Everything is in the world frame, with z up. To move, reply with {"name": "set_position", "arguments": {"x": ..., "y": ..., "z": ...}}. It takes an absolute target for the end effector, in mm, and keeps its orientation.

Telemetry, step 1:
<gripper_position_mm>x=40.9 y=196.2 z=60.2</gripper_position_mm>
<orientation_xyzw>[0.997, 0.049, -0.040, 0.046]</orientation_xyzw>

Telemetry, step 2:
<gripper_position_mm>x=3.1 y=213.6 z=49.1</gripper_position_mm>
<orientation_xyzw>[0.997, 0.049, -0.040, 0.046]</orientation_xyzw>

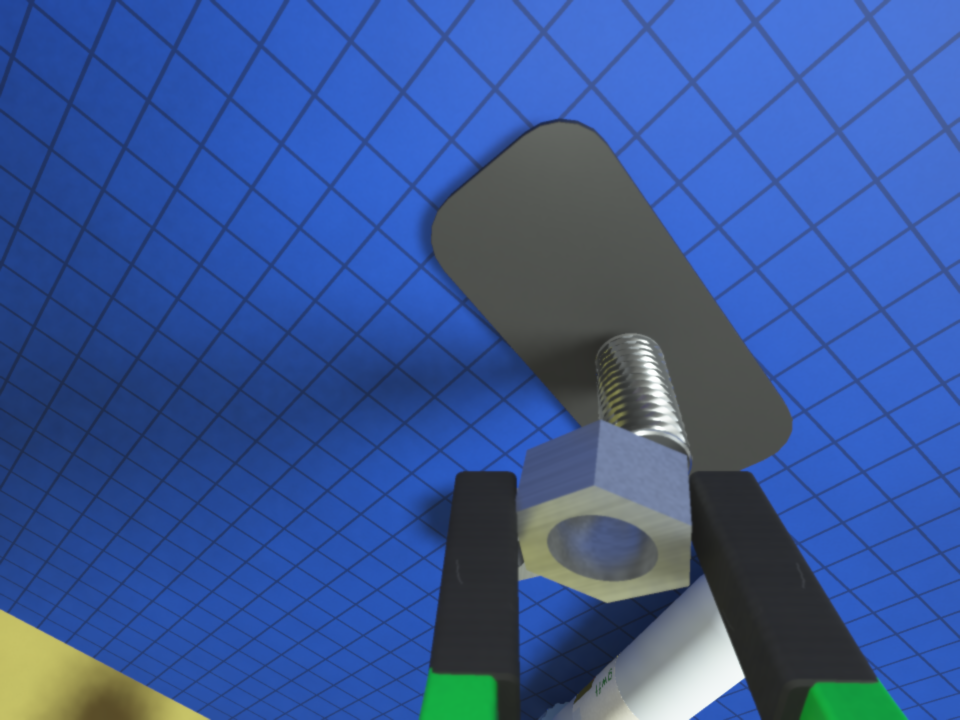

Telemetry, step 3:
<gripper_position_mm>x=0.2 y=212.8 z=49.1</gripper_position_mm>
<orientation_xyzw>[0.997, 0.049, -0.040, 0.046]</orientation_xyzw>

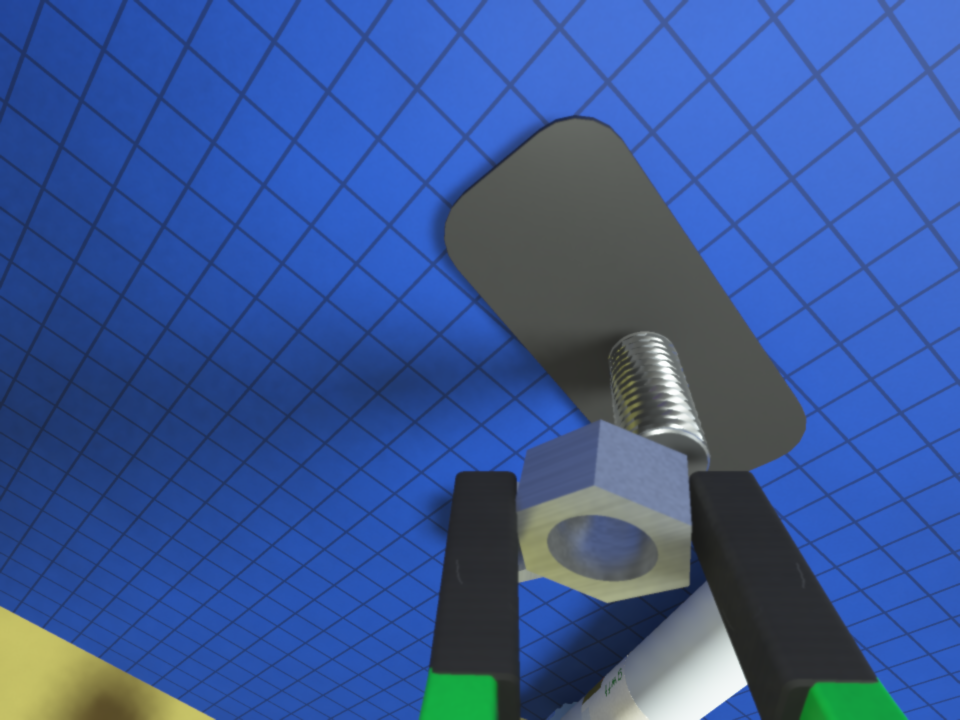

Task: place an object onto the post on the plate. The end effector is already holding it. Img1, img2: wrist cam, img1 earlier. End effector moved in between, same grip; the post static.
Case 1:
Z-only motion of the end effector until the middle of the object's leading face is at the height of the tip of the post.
{"name": "set_position", "arguments": {"x": 0.2, "y": 212.8, "z": 43.3}}
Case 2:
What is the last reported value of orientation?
[0.997, 0.049, -0.040, 0.046]
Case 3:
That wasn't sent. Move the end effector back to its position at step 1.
{"name": "set_position", "arguments": {"x": 40.9, "y": 196.2, "z": 60.2}}
